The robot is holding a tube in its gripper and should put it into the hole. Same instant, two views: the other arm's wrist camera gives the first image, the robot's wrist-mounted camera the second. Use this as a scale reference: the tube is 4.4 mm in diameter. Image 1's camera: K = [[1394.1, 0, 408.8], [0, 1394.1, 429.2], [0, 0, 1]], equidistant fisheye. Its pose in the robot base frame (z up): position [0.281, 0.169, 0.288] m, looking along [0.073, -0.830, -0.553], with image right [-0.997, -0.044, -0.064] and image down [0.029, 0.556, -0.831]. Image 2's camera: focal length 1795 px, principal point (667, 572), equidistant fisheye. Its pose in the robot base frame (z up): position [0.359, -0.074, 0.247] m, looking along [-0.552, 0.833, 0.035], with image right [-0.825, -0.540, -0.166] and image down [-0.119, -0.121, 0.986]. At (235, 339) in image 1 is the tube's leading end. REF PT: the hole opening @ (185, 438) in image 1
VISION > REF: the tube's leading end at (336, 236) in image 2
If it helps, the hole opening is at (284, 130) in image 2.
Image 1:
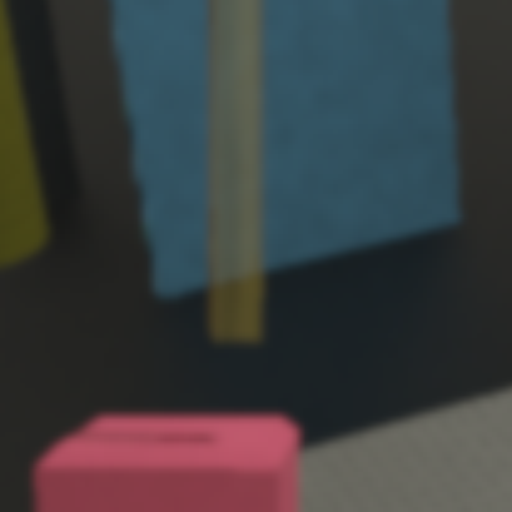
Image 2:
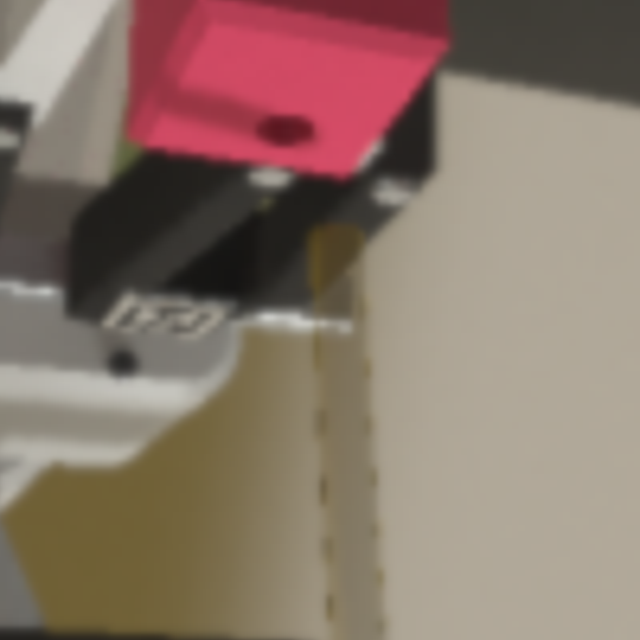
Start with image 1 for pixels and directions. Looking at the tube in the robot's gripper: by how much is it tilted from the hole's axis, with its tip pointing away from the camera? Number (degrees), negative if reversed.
0.0

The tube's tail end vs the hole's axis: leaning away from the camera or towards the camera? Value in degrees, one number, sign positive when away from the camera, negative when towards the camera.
0.0
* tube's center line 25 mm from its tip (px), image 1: (234, 52)
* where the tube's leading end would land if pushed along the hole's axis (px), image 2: (333, 145)
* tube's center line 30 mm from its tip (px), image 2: (354, 579)
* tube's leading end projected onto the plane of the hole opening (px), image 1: (237, 440)
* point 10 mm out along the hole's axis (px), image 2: (287, 233)

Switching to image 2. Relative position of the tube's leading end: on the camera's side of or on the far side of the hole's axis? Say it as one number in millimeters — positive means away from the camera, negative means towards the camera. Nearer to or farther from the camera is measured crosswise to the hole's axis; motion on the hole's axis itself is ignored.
3
